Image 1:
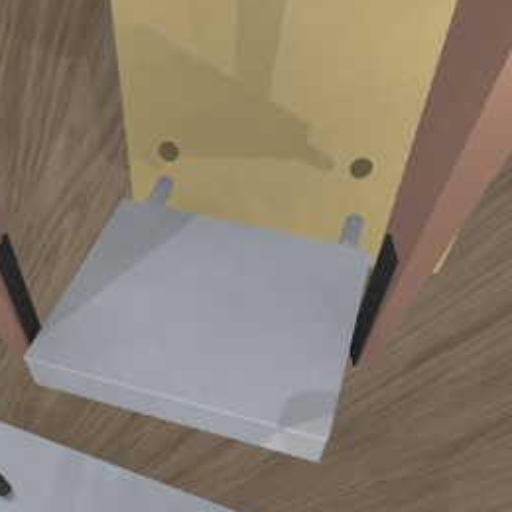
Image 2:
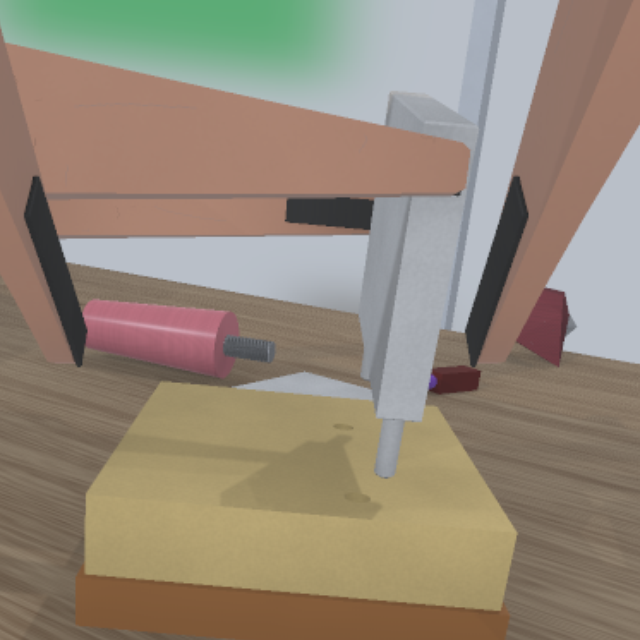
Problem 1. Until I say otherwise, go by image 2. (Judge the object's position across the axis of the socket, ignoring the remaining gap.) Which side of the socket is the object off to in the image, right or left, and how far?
Right, 4.7 mm

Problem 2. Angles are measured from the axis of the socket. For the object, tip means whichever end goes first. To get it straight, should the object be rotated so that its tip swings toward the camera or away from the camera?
Toward the camera
